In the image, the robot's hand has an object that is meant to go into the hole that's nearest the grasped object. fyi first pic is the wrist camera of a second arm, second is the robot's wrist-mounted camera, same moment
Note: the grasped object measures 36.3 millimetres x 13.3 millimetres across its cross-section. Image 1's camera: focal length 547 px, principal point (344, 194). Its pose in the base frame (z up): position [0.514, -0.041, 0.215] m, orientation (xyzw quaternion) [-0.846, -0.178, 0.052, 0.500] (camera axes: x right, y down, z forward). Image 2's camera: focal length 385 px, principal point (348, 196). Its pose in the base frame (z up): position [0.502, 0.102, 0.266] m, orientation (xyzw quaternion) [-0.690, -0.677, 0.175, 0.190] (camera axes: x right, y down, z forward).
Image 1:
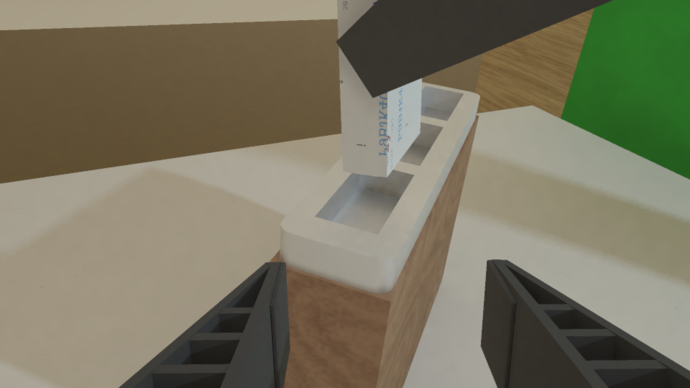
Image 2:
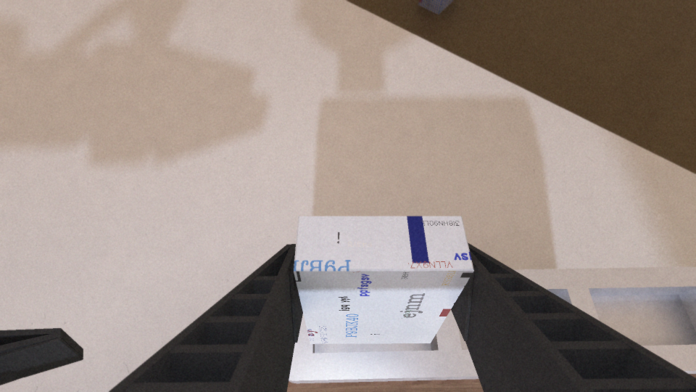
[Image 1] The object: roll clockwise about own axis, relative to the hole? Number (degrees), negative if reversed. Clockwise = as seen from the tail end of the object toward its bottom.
1
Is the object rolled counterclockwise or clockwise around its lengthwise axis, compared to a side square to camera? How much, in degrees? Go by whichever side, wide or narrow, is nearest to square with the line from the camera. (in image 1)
clockwise, 18°
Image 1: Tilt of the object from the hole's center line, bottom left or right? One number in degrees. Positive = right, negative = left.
7
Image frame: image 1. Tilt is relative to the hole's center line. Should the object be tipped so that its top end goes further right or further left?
right
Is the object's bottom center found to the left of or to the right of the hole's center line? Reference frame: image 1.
right
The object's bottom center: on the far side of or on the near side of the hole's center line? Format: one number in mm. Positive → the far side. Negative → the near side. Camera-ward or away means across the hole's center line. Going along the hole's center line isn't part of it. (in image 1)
-4
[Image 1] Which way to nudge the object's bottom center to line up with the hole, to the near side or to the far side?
far side
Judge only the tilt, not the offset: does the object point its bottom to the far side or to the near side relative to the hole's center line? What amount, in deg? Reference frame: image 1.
near side, 2°
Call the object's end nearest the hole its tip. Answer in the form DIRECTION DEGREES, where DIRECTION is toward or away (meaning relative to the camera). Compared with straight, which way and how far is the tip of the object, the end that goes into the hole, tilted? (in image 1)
toward 2
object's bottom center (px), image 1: (384, 151)
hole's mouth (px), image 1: (368, 194)
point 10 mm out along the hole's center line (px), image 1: (372, 167)
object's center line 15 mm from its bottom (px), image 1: (384, 105)
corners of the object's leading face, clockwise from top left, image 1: (382, 129), (420, 133), (386, 178), (342, 172)
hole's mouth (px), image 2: (374, 320)
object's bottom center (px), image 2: (369, 321)
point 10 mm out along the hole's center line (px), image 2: (376, 314)
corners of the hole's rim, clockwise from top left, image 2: (313, 293), (430, 291), (438, 350), (312, 353)
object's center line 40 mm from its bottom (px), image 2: (378, 262)
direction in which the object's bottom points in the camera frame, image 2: [-0.01, 0.60, 0.80]
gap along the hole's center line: 18 mm
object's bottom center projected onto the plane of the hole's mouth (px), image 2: (366, 333)
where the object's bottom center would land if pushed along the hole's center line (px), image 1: (377, 201)
